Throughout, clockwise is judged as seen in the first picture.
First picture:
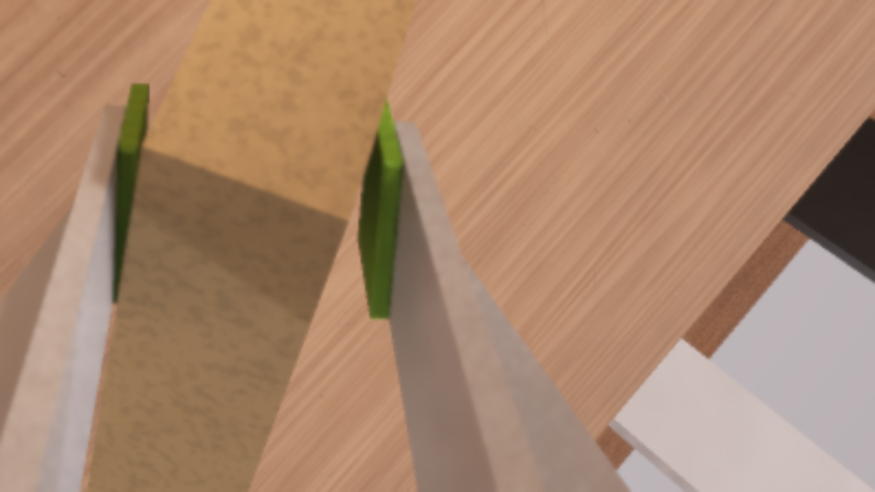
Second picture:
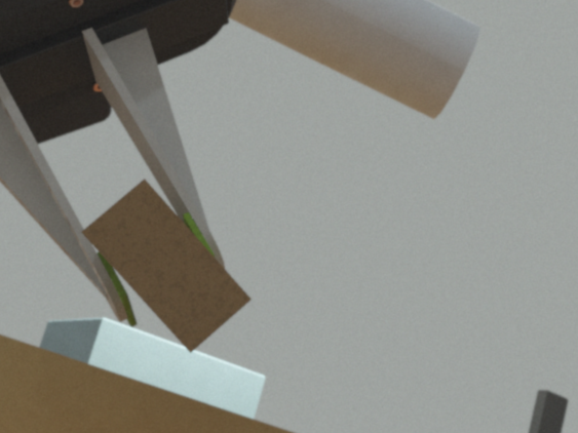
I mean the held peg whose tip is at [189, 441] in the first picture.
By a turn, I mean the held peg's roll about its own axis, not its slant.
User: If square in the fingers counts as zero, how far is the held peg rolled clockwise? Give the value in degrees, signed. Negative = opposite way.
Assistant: 16
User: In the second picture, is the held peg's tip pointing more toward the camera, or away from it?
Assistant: Toward
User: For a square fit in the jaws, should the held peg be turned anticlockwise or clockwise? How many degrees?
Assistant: Anticlockwise, 16°
